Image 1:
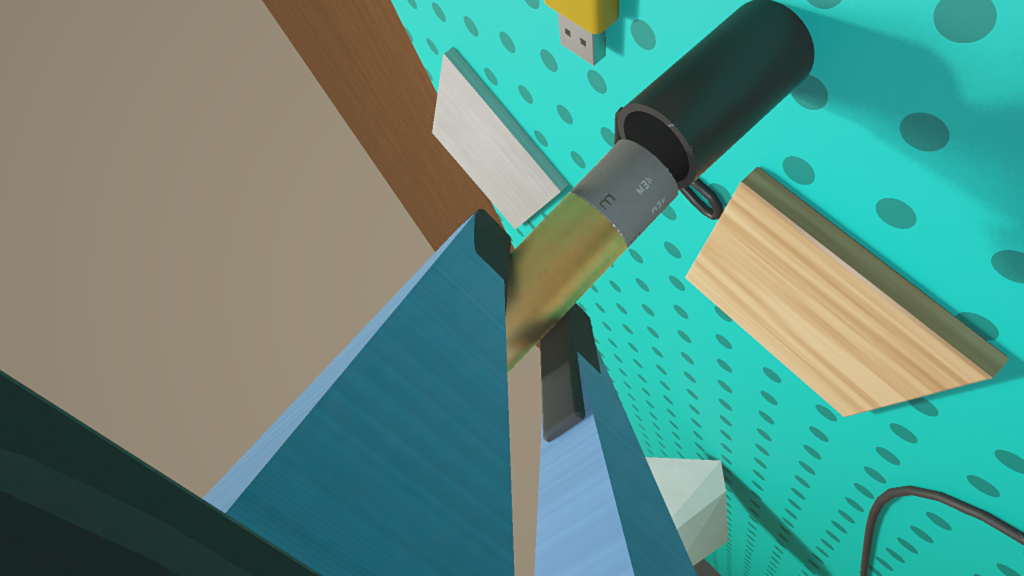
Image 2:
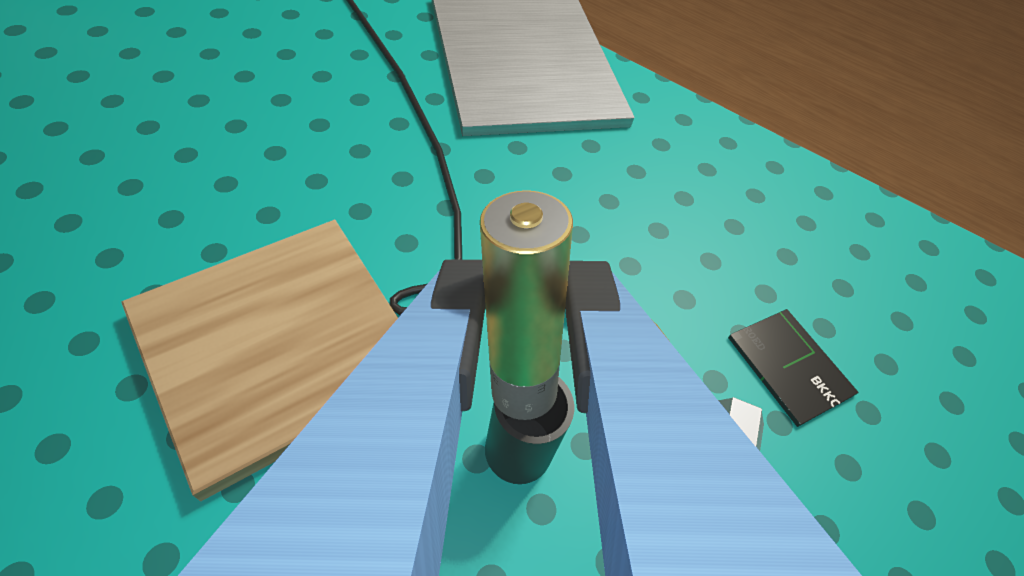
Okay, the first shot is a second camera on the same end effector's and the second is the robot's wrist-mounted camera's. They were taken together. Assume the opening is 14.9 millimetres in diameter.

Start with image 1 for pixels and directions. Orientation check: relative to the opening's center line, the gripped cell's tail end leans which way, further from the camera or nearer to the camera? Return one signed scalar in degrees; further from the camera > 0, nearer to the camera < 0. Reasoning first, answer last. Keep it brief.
If it were straight, the gripped cell would be seen about 62° from end-on
It's seen about 71° from end-on
Its tail end leans 71 - 62 = 9° further from the camera, so its leading end points nearer to the camera
Answer: 9
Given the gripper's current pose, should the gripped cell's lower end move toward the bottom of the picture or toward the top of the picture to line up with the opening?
up
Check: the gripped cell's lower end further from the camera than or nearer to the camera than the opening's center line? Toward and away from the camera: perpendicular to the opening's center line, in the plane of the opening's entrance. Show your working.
Image 1: leading end at (648, 167), opening at (655, 147)
Image 2: leading end at (524, 391), opening at (534, 403)
Let g be the gap along the axis, d the offset away from image 1's camera, and s the offset downward in image 1
s ≈ 1.9 mm
In image 1 it looks 3.1 mm out along the axis: 0.87 g + 0.49 d = 3.1
In image 2 it looks -3.0 mm across the axis (right is positive): -0.57 d - 0.82 s = -3.0
Solving: g = 2.1 mm, d = 2.5 mm
Answer: further
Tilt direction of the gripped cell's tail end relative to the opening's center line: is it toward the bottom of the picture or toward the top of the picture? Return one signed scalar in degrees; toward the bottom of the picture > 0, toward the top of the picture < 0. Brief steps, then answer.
Leading end at (648, 167)
30 mm back along its center line: (532, 289)
If it were straight, that would be at (525, 277)
The difference has a component of 13.4 px toward the bottom of the picture
At about 5.79 px/mm, that's 13.4 / 5.79 = 2.3 mm
Its tail end leans asin(2.3 / 30) = 4° that way, so its leading end points toward the top of the picture
Answer: 4
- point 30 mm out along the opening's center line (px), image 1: (529, 259)
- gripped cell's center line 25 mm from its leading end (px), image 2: (525, 320)
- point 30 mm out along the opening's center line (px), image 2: (557, 336)
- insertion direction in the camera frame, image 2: [-0.11, 0.56, 0.82]
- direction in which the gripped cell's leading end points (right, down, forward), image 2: [0.01, 0.66, 0.75]
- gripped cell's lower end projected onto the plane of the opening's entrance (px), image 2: (523, 395)
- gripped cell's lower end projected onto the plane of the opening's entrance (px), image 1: (656, 160)
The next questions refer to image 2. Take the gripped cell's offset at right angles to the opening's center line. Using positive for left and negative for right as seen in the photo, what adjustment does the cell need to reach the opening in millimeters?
-3.0 mm
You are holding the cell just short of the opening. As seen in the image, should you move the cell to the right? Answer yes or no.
Yes
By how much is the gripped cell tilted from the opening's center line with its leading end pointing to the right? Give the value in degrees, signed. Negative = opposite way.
8
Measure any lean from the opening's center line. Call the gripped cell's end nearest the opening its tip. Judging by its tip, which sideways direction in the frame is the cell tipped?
Right
